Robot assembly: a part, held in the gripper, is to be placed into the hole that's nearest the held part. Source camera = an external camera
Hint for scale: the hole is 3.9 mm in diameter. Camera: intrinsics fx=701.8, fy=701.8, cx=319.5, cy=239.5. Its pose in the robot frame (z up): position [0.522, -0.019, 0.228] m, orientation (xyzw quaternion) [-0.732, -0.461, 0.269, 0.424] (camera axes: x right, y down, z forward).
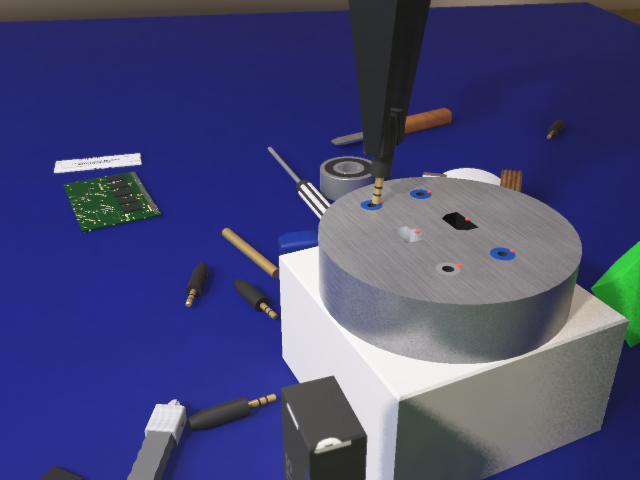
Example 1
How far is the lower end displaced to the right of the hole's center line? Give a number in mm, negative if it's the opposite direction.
1.8

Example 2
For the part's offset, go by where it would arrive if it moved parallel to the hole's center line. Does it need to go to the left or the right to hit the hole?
left

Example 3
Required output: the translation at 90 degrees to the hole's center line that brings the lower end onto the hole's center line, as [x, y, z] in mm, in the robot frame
[-0.6, -1.7, 0.0]

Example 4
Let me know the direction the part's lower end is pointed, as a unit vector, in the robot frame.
[-0.02, -0.11, -0.99]
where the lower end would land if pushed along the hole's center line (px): (375, 205)
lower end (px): (375, 203)
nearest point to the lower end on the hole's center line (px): (371, 203)
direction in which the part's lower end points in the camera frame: [-0.10, 0.88, 0.46]

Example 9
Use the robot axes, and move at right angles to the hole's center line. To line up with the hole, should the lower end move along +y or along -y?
-y

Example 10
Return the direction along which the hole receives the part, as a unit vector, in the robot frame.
[0.00, 0.00, -1.00]

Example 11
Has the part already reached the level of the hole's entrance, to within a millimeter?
yes
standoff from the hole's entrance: 0.7 mm
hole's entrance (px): (371, 205)

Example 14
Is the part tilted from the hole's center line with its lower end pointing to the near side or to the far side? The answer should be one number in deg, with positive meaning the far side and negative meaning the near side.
-2
